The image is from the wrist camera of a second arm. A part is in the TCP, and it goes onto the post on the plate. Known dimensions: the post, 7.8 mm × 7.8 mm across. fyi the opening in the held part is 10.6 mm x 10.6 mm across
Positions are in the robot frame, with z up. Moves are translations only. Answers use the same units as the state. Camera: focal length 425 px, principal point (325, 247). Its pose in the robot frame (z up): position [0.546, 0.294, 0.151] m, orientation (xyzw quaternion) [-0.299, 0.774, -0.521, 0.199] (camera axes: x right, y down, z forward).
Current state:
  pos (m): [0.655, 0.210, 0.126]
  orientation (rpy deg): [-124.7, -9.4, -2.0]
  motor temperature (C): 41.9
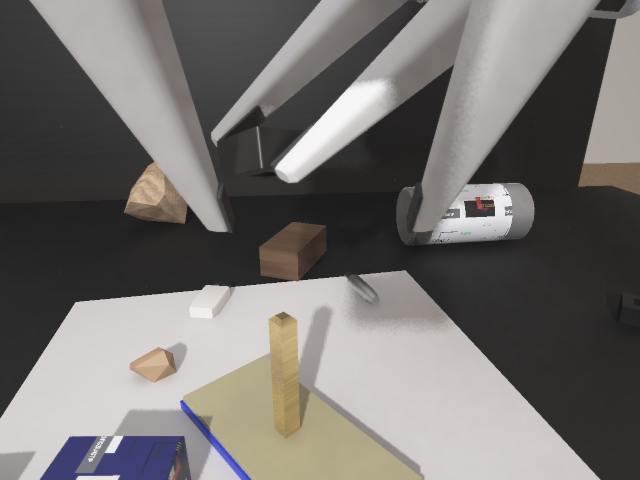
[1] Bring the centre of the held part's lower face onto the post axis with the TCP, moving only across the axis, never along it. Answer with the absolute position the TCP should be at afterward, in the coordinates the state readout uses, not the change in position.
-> [0.655, 0.207, 0.126]
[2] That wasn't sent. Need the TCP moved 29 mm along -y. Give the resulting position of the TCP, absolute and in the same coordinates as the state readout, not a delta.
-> [0.655, 0.181, 0.126]
